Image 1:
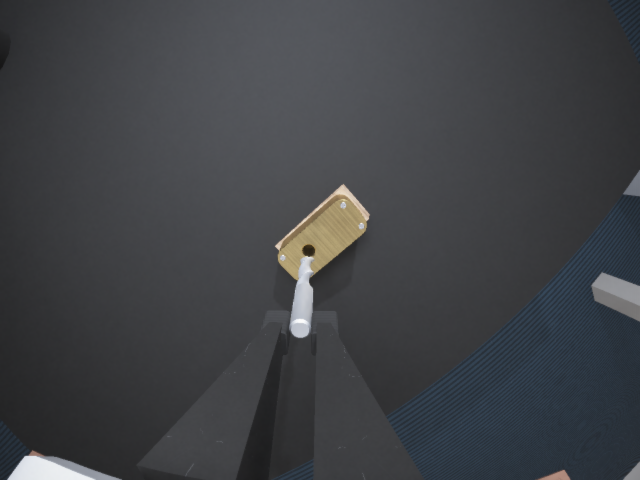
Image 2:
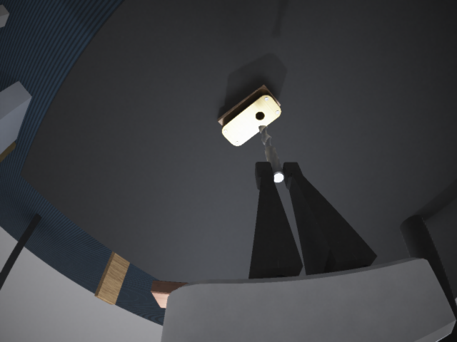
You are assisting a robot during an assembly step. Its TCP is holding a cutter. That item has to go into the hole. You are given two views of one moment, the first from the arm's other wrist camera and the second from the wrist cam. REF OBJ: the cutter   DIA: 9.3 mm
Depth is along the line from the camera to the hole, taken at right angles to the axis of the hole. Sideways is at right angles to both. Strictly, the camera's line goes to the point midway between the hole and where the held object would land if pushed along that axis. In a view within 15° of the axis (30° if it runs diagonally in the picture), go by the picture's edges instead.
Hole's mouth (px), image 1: [308, 251]
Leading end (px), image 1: [307, 260]
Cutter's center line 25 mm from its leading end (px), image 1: [306, 274]
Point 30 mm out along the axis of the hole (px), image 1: [307, 265]
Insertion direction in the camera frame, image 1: [0.00, -0.27, 0.96]
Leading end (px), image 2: [262, 127]
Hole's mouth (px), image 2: [260, 116]
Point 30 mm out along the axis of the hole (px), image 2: [263, 126]
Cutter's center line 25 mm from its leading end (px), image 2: [266, 138]
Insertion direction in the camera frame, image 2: [0.00, -0.57, 0.82]
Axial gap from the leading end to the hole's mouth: 26 mm
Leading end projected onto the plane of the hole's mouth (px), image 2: [259, 117]
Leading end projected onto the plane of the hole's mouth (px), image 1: [308, 248]
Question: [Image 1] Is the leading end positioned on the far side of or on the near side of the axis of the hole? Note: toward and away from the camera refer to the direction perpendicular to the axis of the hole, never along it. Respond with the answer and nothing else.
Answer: Near side
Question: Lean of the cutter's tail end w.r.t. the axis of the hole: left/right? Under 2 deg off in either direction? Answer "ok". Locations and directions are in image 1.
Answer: ok
